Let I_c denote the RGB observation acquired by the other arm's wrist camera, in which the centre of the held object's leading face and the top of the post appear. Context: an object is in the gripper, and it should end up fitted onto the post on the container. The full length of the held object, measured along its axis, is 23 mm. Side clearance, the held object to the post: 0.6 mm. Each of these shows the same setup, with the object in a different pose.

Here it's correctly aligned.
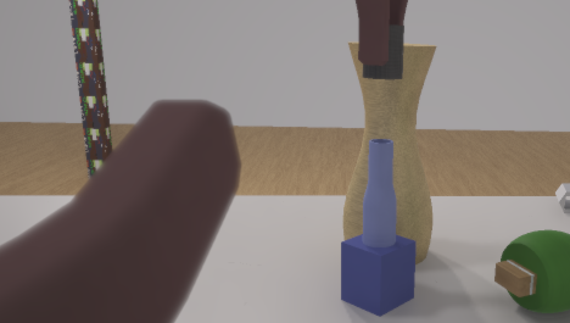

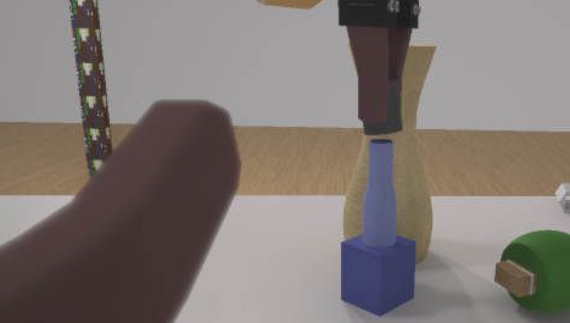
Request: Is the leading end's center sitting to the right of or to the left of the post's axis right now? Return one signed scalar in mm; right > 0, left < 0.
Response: 1
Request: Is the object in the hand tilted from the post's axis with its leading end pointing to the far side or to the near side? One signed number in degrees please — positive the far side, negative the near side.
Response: -2.2
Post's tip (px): x=381, y=141

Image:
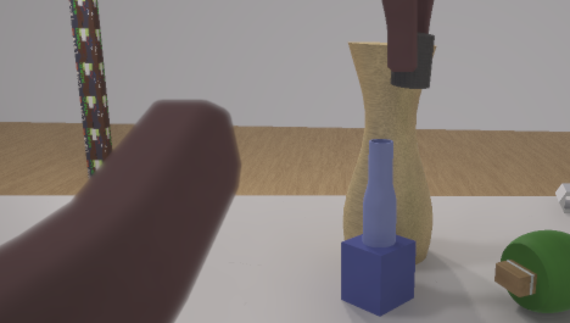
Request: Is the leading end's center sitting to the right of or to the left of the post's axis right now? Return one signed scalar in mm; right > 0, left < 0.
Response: 12
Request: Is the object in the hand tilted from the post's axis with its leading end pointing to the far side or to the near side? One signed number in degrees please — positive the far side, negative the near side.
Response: 4.2
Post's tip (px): x=381, y=141

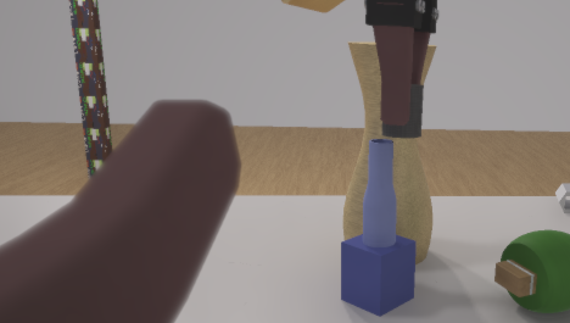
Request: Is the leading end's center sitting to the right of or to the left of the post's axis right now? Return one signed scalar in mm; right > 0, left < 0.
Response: 9
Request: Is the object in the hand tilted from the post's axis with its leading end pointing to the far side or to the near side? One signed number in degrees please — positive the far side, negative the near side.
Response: -2.5
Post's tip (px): x=381, y=141

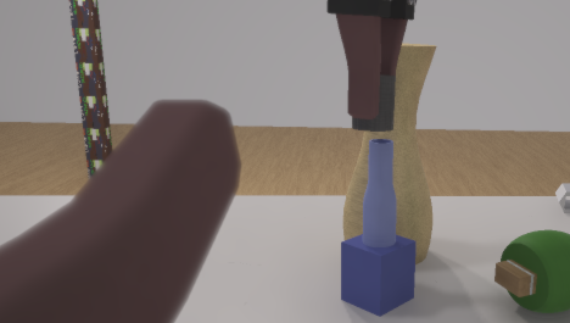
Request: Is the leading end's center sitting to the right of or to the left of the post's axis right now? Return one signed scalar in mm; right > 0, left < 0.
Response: -4
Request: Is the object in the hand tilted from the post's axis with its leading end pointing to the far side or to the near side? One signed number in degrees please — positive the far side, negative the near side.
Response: -2.7
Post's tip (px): x=381, y=141

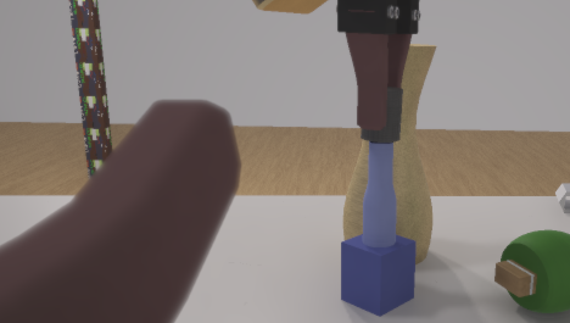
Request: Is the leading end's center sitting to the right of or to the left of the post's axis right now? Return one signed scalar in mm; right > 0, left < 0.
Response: 0
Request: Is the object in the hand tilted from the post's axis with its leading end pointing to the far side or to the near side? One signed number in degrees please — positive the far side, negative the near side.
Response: 0.5
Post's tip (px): x=381, y=141

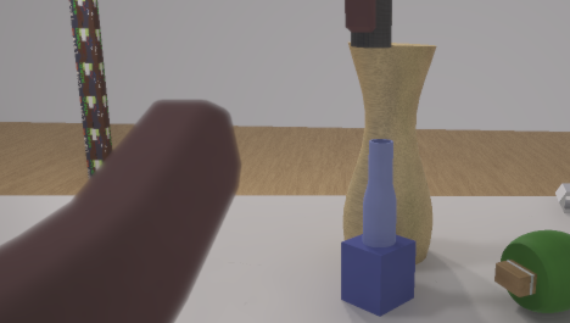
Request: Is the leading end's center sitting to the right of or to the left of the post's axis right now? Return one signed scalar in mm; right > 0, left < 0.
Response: -5
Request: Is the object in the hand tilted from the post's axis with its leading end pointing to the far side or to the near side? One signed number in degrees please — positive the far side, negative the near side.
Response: 2.0
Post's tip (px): x=381, y=141

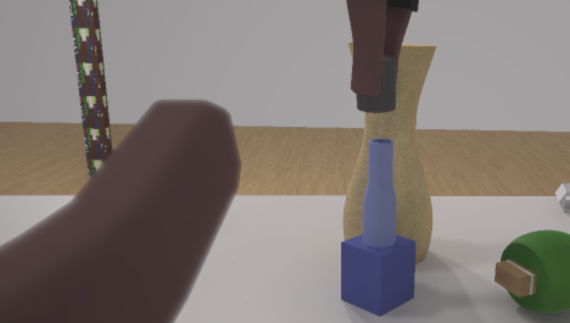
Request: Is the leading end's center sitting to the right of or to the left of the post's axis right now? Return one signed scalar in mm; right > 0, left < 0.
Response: -3
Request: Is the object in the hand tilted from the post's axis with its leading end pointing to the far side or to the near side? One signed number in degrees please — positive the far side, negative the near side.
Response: 7.9
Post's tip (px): x=381, y=141
